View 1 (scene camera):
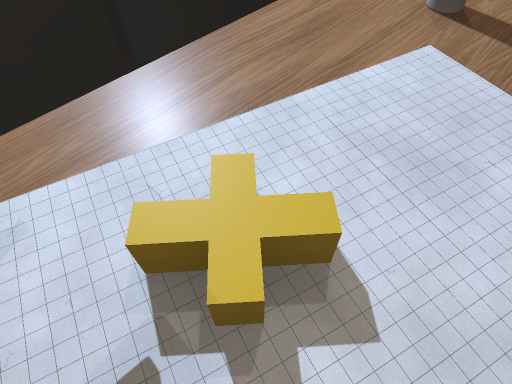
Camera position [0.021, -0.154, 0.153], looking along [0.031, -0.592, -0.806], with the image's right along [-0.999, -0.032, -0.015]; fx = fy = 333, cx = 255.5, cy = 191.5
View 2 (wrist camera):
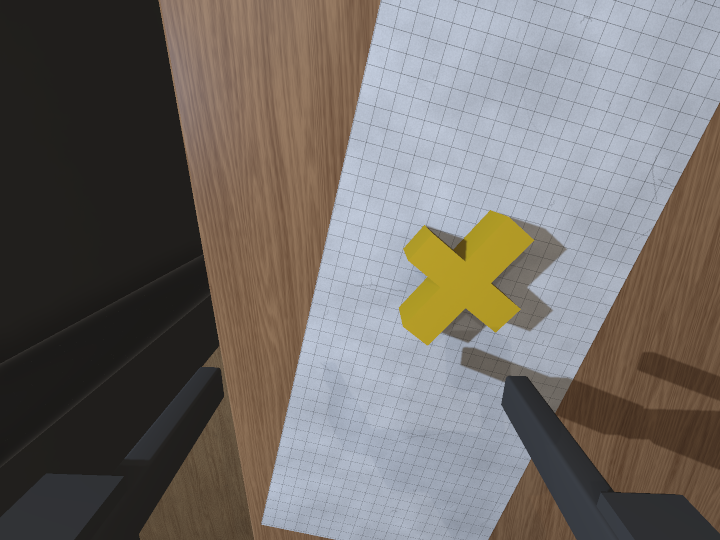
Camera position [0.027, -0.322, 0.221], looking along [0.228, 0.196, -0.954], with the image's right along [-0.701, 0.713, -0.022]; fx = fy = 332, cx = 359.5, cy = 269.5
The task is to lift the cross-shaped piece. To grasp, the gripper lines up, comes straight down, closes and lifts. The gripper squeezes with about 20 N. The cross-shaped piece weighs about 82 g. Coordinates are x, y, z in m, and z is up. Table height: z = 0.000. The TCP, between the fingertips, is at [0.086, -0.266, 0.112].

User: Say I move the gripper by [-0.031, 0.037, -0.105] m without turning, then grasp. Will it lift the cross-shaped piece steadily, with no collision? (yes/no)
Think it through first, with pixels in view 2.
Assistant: Open fingertips: [355, 293] and [513, 297]
Their height above the table: 0.007 m
Way in: clear.
The fingers overlap it by 0.022 m from their tips.
Width at the pads: 0.072 m
Once gripped, the pads press on it about 15° from head-on.
Weight: about 82 g
Center of mass: [459, 277], 0.017 m horizontally from the middle of where it's gripped
The pads can hold that.
Answer: yes

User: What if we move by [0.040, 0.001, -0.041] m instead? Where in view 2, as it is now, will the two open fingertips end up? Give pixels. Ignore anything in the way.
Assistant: [209, 381] and [412, 387]

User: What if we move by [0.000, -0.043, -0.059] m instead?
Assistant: [204, 264] and [408, 269]

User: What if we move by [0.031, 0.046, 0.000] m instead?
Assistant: [262, 488] and [511, 497]
